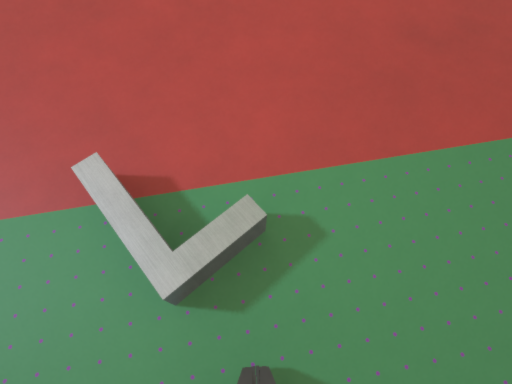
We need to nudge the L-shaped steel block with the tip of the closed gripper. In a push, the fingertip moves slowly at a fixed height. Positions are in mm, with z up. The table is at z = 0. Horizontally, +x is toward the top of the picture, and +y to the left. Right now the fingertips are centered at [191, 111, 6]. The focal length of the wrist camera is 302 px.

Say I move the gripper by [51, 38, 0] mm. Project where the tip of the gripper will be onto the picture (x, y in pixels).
[183, 259]

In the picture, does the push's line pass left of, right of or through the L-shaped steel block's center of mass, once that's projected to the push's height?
Through it

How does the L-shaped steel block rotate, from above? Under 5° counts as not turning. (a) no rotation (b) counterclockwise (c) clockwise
a
